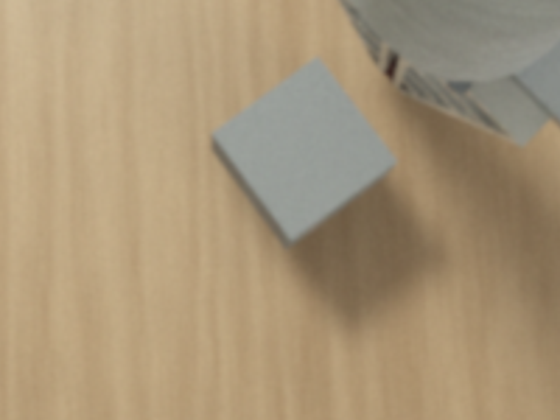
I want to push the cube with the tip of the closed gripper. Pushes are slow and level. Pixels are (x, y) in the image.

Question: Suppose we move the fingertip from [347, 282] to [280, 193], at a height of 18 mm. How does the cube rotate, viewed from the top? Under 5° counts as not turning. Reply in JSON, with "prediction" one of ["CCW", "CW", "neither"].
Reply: {"prediction": "CW"}
